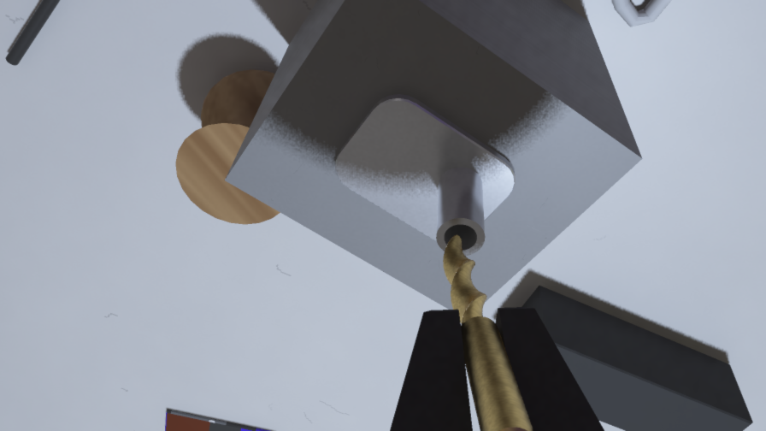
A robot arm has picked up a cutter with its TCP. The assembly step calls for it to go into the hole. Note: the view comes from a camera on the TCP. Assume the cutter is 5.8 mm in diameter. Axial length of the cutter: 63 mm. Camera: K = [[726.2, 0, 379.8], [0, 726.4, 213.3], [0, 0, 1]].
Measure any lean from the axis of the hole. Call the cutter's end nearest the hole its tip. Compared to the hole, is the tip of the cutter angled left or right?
Left.
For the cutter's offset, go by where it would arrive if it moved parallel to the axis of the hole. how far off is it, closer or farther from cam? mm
closer, 1 mm
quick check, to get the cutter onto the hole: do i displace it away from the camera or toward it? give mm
away from the camera, 1 mm
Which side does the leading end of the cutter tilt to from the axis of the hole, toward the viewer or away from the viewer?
away
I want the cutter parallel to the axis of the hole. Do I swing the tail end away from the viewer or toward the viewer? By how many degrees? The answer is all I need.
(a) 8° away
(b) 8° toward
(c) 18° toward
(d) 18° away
d
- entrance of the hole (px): [460, 237]
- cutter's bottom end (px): [454, 249]
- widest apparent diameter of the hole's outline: 33 px
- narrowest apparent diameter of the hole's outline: 26 px
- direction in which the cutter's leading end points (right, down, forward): [0.00, -0.30, 0.95]
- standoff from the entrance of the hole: 5 mm
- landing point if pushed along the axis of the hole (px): [454, 232]
